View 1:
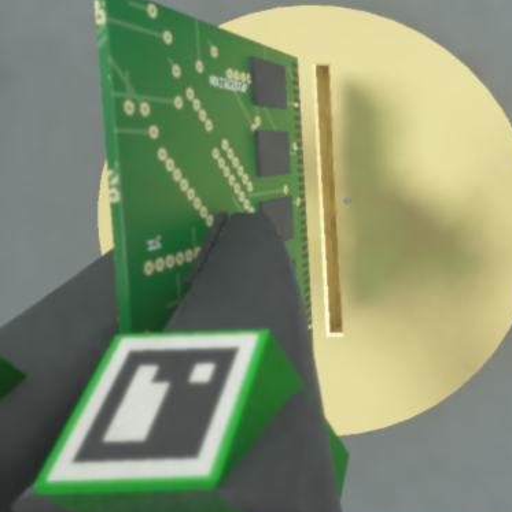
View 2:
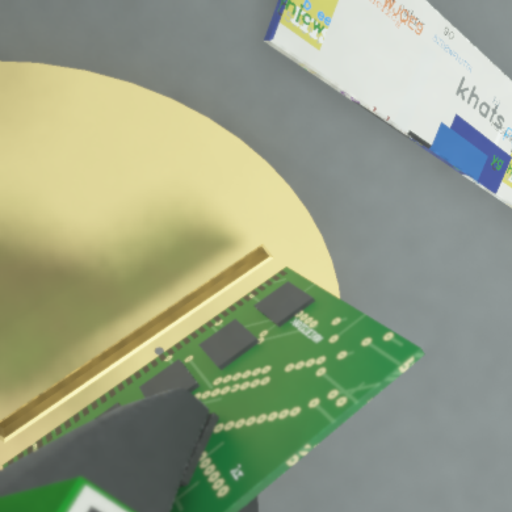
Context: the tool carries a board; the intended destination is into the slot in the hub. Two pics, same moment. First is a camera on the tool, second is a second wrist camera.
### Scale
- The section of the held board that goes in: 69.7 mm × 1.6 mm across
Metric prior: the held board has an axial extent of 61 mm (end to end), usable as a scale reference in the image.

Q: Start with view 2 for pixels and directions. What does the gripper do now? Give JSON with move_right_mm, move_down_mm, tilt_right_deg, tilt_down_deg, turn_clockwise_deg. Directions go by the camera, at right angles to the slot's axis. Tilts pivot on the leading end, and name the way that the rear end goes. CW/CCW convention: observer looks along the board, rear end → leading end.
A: {"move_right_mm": 0.0, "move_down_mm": 0.0, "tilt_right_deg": 0, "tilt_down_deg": 0, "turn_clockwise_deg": 0}
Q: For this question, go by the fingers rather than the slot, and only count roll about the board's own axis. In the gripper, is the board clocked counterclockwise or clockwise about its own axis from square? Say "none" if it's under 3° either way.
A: none
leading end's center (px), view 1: [303, 207]
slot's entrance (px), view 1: [328, 201]
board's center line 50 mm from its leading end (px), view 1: [171, 239]
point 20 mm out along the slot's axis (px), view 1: [297, 209]
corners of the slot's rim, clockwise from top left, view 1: [314, 64], [327, 64], [341, 333], [328, 334]
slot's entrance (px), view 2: [143, 335]
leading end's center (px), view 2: [159, 359]
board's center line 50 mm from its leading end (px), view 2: [229, 461]
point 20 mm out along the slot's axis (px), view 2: [162, 364]
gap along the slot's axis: 16.7 mm
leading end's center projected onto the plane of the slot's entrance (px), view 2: [143, 335]
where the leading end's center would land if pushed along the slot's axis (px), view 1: [328, 201]
